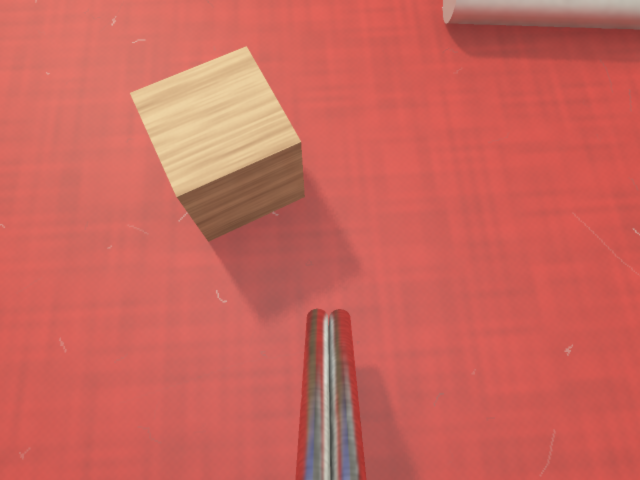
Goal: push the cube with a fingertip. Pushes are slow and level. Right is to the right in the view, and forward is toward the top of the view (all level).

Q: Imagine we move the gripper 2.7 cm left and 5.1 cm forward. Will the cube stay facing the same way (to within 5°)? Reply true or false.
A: true
